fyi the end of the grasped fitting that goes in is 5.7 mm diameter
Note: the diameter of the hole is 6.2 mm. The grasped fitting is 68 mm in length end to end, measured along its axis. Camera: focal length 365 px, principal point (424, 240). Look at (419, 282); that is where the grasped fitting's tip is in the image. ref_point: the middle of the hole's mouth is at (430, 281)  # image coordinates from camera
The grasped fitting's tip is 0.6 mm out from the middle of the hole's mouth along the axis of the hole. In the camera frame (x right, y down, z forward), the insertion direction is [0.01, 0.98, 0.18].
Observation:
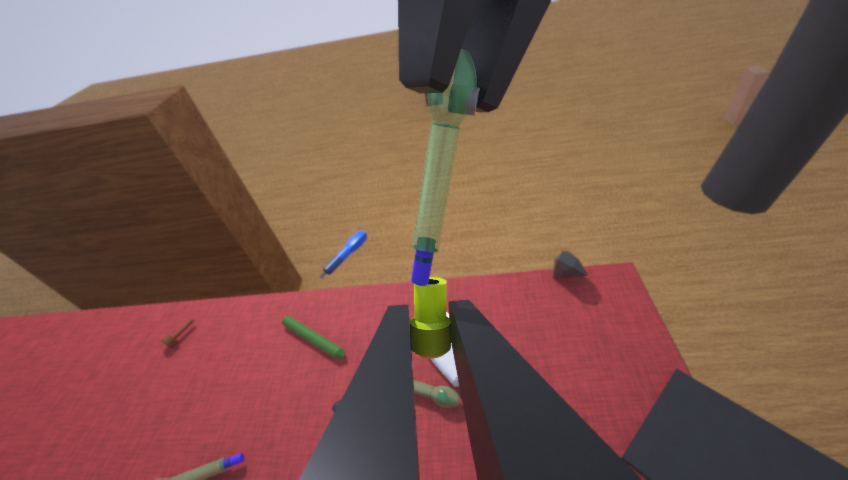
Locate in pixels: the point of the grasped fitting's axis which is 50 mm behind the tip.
(446, 119)

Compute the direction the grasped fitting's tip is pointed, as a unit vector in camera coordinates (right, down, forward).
[-0.16, 0.96, 0.21]

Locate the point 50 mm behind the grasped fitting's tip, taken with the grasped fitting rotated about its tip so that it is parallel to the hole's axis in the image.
(417, 118)

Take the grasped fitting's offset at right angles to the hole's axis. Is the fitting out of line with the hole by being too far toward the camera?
Yes

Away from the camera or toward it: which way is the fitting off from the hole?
toward

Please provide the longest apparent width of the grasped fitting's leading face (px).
18 px

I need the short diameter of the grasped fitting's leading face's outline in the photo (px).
6 px

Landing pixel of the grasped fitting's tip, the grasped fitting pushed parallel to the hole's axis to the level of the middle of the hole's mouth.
(419, 284)
